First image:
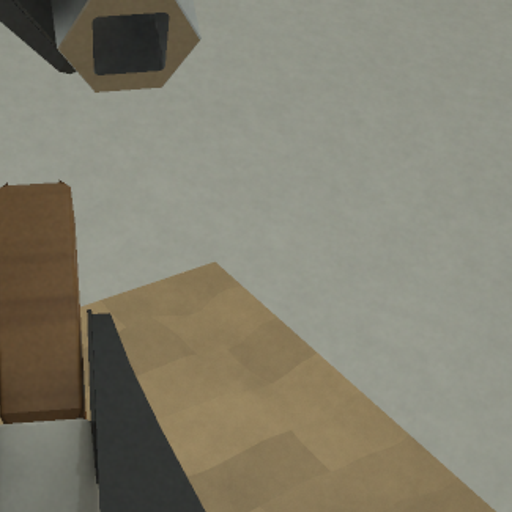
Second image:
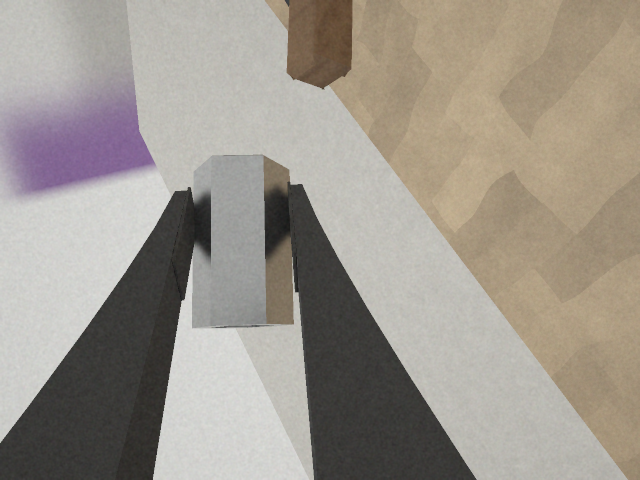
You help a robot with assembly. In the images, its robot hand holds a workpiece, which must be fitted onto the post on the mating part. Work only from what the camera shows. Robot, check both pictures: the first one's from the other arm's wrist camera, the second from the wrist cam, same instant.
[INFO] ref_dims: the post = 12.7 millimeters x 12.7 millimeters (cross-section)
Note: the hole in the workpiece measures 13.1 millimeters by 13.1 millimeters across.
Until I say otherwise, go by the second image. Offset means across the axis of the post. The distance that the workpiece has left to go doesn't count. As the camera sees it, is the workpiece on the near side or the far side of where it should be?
the far side
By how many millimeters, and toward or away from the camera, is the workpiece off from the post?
10 mm away from the camera.
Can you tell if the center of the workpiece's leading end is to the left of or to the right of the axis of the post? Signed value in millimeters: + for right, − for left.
-19
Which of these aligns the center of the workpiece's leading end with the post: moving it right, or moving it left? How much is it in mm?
19 mm right
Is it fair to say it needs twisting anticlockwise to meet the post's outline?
No
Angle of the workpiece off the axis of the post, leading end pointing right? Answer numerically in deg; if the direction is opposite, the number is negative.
-4
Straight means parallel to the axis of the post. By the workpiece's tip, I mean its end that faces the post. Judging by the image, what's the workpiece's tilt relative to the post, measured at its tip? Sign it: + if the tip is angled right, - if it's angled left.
-4°
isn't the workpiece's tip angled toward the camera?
no
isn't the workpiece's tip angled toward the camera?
no
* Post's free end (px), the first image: (36, 198)
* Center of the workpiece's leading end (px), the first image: (130, 45)
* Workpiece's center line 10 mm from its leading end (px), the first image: (122, 3)
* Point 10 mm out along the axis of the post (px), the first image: (34, 151)
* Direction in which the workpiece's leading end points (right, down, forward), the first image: [0.14, 0.91, -0.39]
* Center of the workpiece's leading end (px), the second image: (241, 169)
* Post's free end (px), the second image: (318, 77)
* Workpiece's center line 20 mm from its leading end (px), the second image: (242, 242)
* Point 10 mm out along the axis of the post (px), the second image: (317, 113)
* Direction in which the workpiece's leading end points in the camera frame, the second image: [-0.04, -0.98, 0.20]
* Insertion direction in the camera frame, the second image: [0.03, -0.98, 0.17]
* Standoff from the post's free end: 23 mm
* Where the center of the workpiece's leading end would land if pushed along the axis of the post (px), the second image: (246, 91)
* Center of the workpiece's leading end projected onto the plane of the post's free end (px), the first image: (140, 151)
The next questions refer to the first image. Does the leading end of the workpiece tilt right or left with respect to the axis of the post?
Right
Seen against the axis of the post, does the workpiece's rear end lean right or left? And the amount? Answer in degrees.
3 degrees left
